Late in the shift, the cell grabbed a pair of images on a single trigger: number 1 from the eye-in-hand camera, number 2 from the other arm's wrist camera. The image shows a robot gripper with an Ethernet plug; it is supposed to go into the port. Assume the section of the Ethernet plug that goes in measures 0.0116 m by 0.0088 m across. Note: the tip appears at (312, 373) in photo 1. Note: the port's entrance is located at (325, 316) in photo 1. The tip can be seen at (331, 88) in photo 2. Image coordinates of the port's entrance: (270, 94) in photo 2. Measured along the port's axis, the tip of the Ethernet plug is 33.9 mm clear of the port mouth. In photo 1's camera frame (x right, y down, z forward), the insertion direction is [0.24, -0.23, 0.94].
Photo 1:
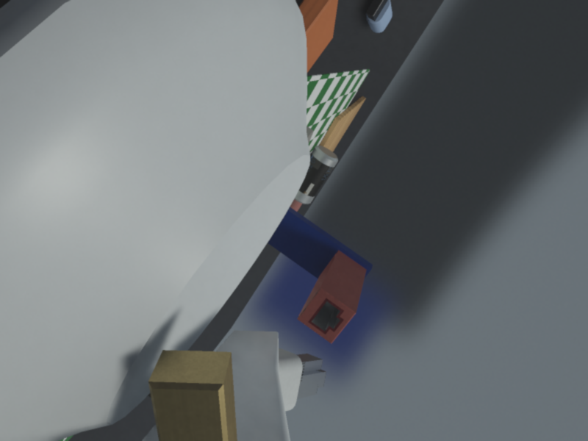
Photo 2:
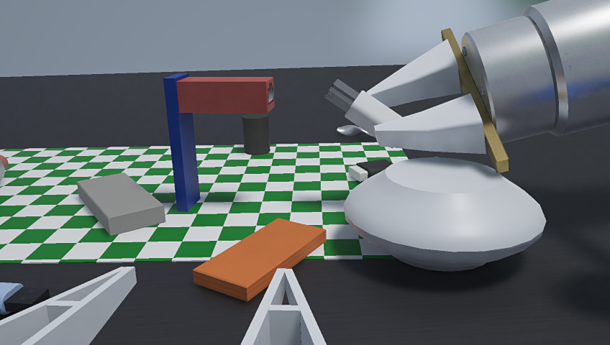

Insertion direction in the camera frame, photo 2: [-0.99, -0.03, 0.15]
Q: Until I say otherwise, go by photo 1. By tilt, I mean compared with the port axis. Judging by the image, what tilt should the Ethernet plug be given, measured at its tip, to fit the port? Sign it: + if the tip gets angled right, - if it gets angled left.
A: -31°
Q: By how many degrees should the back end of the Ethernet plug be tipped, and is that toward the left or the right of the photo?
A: 31°, toward the right.
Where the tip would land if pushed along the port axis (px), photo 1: (328, 326)
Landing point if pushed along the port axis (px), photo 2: (271, 87)
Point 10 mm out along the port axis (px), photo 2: (288, 94)
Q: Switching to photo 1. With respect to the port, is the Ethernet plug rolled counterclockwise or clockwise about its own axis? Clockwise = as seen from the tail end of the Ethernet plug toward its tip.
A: Counterclockwise
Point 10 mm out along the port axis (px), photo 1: (321, 327)
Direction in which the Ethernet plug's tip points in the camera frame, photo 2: [-0.82, -0.57, 0.02]
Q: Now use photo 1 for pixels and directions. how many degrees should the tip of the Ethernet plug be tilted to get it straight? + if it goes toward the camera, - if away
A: +15°
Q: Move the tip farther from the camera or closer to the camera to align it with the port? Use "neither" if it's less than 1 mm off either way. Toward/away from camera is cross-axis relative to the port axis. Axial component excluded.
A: Closer
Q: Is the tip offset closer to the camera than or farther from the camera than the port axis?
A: Farther
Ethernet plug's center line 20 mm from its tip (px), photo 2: (360, 108)
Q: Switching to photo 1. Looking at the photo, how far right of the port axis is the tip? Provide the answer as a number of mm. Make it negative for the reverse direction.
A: 3
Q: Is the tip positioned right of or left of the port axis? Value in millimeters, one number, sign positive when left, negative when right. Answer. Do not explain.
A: -3
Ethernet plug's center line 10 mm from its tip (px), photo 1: (294, 376)
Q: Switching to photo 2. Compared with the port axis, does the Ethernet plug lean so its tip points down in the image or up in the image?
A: Up
